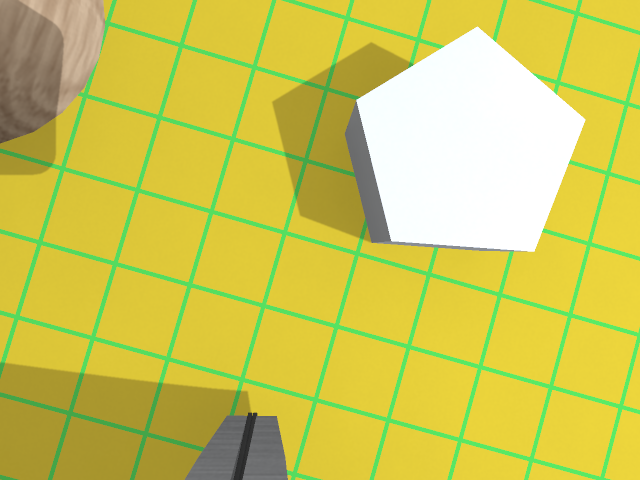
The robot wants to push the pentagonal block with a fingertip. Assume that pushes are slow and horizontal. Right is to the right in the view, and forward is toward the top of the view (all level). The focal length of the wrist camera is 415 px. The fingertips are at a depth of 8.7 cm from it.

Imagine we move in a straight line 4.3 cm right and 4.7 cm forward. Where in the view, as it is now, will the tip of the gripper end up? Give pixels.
(454, 212)

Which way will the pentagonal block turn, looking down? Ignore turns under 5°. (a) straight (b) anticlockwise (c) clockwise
b

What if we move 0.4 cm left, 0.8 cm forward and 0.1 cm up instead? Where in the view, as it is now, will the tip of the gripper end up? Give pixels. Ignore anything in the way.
(231, 400)

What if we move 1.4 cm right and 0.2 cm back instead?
(320, 445)
